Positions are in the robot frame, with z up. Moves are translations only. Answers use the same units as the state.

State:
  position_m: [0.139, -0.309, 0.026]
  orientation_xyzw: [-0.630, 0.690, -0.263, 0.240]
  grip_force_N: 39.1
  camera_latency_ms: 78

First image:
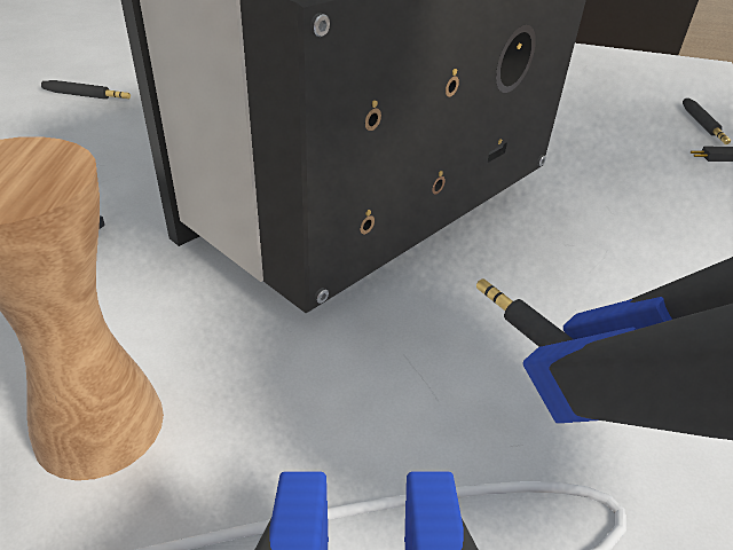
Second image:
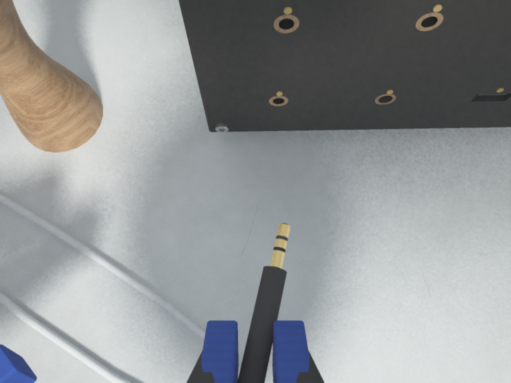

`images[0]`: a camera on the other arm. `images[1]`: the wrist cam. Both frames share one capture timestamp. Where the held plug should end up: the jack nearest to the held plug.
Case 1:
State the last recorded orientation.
[-0.630, 0.690, -0.263, 0.240]
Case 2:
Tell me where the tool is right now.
[0.139, -0.309, 0.026]
